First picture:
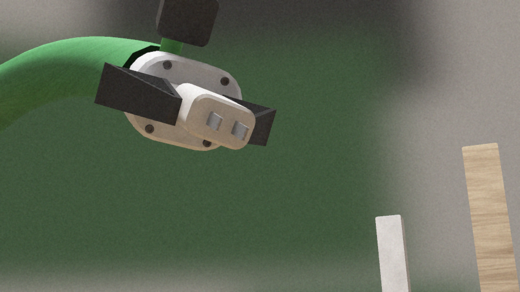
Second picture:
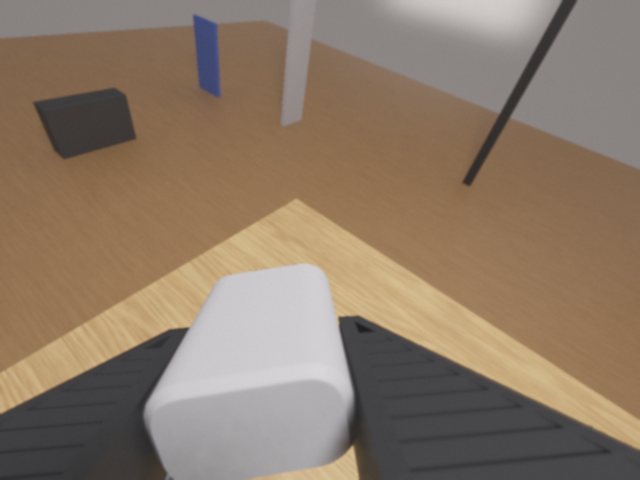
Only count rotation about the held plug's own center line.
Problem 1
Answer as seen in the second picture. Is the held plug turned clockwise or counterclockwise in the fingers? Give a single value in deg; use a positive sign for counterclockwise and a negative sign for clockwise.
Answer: 5
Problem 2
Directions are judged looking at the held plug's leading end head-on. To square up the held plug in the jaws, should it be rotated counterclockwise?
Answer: yes
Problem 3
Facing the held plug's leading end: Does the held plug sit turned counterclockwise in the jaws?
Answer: no
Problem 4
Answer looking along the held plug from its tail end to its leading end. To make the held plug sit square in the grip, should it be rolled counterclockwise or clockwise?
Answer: clockwise
